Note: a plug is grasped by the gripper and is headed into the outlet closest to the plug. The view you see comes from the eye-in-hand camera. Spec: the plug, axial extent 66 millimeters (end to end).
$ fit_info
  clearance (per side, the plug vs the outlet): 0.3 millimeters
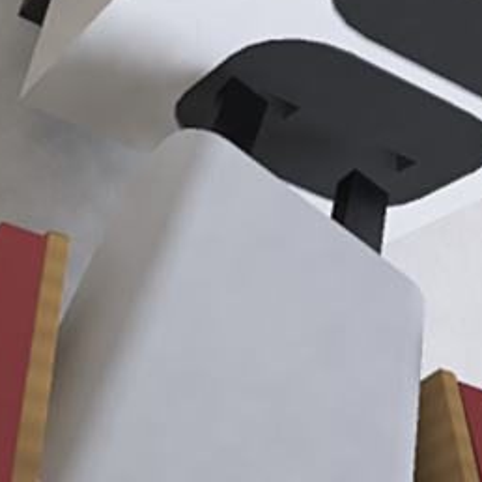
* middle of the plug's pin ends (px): (304, 140)
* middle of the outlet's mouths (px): (332, 133)
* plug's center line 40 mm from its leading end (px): (239, 382)
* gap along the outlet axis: 5.2 mm
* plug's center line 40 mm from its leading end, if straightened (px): (280, 448)
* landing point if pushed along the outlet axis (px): (306, 109)
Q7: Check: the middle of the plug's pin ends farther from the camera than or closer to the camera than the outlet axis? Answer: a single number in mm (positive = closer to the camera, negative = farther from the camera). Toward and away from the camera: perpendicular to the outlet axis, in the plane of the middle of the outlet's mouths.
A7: +6.0
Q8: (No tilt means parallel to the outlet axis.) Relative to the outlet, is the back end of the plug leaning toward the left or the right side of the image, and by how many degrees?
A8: Toward the left side, 7 degrees
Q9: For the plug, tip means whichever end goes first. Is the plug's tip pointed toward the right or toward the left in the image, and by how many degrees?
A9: Toward the right, 7°
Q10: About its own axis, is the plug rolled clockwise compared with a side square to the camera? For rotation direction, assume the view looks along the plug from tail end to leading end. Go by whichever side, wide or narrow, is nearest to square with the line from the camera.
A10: yes
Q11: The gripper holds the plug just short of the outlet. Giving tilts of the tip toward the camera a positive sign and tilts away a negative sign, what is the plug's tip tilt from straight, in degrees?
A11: -19°
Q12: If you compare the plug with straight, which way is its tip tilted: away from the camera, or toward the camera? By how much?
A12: Away from the camera, 19 degrees
